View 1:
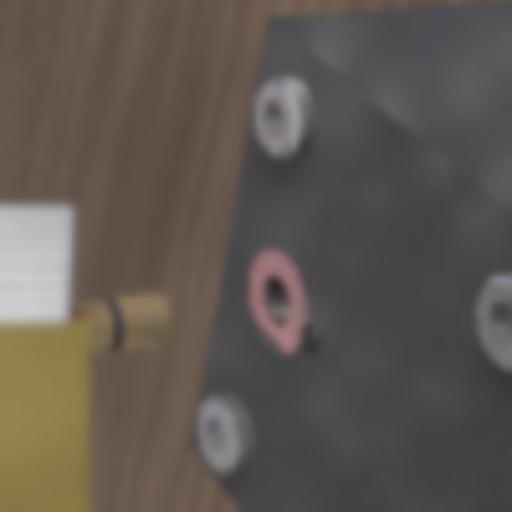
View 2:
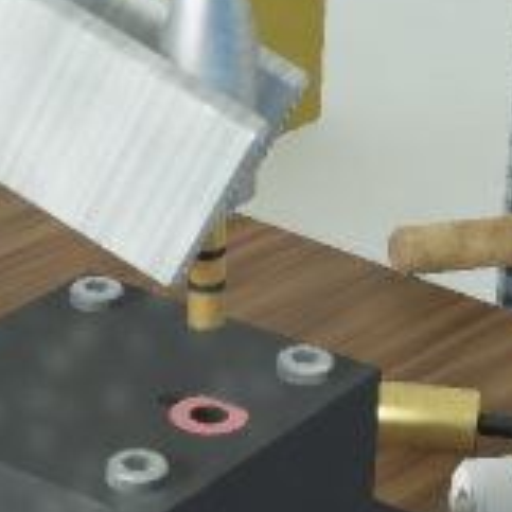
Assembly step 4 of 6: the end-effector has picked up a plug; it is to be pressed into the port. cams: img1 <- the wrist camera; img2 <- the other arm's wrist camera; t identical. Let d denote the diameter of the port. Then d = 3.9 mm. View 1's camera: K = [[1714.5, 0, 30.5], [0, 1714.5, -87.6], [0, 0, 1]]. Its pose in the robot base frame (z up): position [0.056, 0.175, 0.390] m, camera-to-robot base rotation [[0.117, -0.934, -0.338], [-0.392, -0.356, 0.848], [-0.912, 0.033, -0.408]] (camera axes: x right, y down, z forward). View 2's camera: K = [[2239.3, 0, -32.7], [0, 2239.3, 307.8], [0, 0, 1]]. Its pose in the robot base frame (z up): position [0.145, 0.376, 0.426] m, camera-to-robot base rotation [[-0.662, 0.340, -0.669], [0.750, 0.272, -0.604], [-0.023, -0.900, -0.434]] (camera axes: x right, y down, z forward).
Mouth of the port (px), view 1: [277, 301]
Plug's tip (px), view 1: [166, 317]
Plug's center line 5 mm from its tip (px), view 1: [104, 325]
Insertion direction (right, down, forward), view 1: [0.91, -0.03, 0.41]
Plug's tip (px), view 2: [205, 325]
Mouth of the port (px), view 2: [208, 415]
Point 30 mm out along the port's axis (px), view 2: [216, 124]
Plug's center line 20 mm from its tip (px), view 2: [208, 130]
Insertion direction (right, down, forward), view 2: [0.02, 0.90, 0.43]
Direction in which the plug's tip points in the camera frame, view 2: [0.04, 0.89, 0.45]
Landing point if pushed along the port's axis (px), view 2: [203, 414]
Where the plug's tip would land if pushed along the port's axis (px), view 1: [280, 300]
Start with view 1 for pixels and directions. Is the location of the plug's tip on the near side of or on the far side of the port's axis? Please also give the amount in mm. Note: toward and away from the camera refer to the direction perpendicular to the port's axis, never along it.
Near side, 0.5 mm
